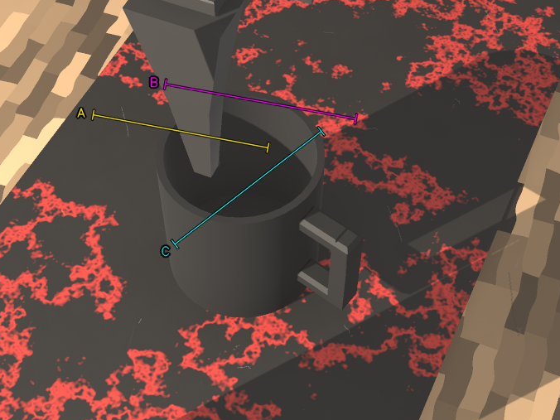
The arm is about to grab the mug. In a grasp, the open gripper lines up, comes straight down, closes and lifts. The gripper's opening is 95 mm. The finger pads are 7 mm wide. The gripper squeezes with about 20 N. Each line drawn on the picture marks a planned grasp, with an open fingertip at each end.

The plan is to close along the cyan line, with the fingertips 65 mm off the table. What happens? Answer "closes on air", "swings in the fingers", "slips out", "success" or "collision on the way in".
success
